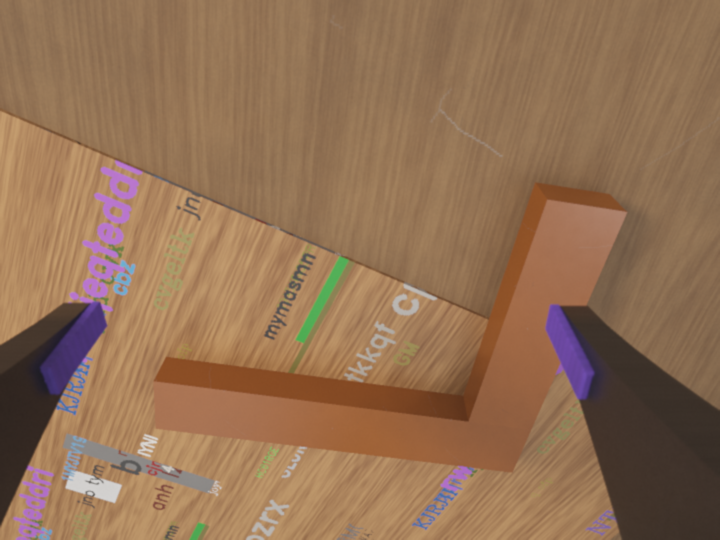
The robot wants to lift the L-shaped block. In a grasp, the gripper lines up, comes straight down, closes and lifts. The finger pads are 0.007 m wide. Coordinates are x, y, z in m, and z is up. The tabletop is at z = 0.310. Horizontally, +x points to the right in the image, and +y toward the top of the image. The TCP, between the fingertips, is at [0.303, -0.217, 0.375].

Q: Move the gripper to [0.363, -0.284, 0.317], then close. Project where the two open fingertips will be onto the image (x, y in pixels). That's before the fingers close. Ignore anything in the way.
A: [374, 376] and [635, 378]

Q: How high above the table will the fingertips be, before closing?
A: 0.007 m

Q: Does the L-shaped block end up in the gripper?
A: Yes.
